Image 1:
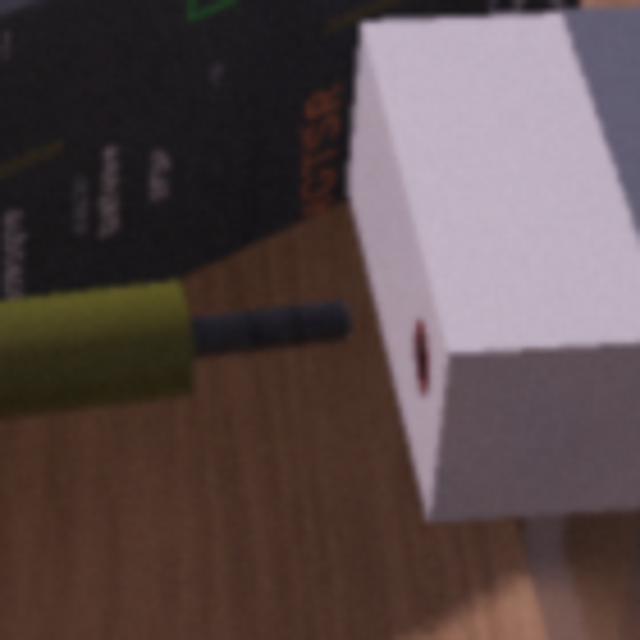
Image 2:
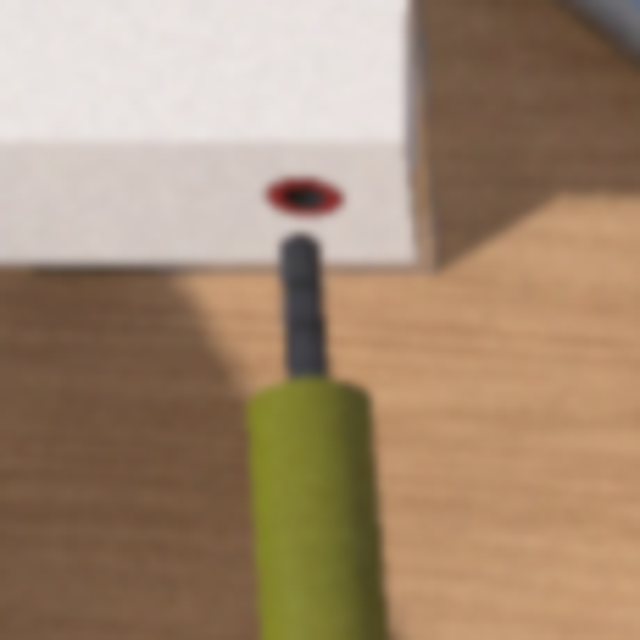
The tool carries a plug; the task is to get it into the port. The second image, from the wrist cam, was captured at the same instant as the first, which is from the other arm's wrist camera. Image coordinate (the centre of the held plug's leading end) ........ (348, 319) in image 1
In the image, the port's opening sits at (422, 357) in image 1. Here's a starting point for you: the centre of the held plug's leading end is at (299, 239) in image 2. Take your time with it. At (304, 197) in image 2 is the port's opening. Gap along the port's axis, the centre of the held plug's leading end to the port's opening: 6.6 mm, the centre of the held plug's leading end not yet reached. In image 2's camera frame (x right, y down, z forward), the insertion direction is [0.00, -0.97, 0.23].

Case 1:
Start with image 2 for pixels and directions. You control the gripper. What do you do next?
Swing the plug's back end 5° to the left, pivoting on its tip. Move the plug 5.1 mm away from the viewer. Then push it straight in.
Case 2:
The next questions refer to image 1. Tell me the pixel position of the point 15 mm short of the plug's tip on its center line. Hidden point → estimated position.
(171, 341)
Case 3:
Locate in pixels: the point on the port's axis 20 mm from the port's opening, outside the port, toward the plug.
(186, 371)
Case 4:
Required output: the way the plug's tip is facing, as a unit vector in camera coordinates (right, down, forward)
[0.97, -0.12, 0.21]
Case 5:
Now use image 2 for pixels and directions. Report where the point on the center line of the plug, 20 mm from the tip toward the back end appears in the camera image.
(315, 476)
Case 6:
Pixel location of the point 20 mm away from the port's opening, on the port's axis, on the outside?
(297, 422)
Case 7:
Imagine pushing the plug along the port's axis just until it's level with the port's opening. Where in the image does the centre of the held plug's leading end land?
(301, 164)
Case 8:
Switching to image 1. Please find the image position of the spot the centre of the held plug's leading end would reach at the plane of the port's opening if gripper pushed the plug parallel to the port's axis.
(427, 315)
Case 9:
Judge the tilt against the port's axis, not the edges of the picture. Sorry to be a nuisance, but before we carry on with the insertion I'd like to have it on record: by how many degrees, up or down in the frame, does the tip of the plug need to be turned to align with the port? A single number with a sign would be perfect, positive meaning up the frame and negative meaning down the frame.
-3°
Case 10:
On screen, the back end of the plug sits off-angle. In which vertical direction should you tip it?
Up
